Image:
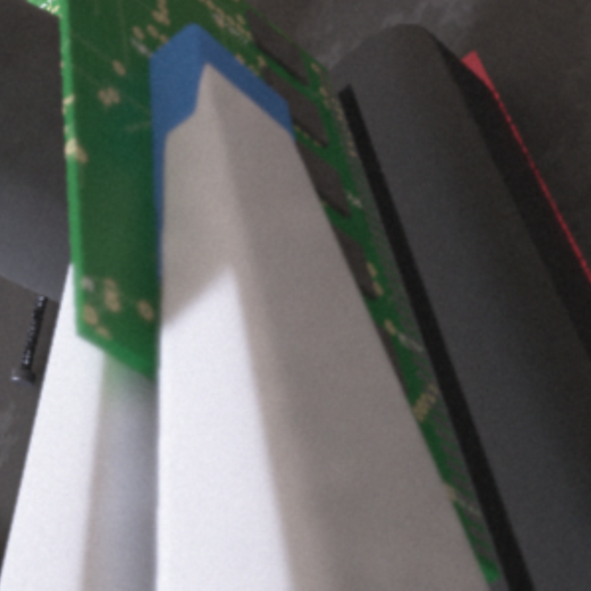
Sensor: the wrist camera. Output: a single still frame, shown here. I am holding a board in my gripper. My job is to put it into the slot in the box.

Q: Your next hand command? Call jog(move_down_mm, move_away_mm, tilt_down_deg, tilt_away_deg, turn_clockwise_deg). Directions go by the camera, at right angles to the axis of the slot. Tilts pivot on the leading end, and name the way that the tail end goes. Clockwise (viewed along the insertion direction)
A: jog(0.2, 0.1, 0, 0, 0)

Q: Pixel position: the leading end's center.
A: (390,269)

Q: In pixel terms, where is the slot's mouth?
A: (415,290)

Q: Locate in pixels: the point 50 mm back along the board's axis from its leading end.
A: (143,85)

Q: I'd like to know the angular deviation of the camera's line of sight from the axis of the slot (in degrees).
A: 44.1°

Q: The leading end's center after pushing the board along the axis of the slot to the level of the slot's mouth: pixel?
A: (416,289)

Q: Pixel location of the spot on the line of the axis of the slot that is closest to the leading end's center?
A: (389,270)

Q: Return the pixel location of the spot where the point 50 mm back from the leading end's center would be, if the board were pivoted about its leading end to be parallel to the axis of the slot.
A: (143,85)
